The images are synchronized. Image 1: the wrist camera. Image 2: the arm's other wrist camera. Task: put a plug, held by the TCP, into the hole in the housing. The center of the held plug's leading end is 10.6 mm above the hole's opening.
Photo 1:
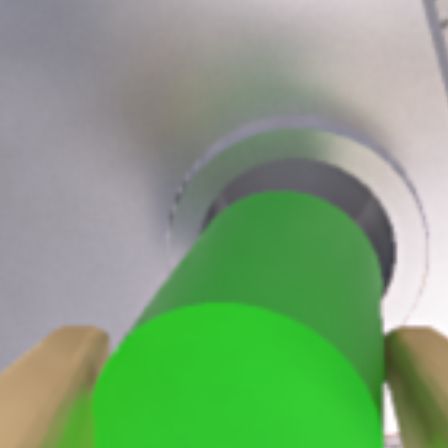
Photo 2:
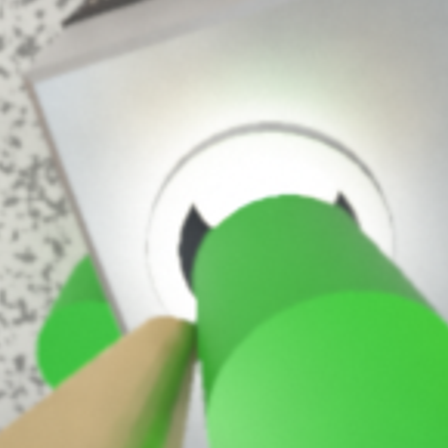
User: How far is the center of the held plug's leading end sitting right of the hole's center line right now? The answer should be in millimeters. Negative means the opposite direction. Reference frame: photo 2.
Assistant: 1.6
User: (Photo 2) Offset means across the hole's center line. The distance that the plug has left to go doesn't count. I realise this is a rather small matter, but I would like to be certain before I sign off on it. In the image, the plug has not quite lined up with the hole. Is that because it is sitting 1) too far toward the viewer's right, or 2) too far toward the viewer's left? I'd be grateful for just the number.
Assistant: 1
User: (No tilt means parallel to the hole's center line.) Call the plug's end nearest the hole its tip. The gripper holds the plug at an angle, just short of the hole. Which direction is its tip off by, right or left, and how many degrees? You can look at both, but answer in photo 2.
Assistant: Left, 7 degrees
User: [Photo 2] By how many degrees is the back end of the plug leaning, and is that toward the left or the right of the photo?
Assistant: 7°, toward the right.
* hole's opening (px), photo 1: [296, 253]
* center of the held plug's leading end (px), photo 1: [285, 282]
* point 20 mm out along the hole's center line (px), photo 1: [297, 311]
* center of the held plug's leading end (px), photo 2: [283, 277]
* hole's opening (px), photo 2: [270, 251]
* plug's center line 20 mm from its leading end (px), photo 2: [309, 336]
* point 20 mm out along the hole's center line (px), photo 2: [275, 304]
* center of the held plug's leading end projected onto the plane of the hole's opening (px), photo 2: [280, 251]
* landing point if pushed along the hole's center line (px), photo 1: [286, 253]
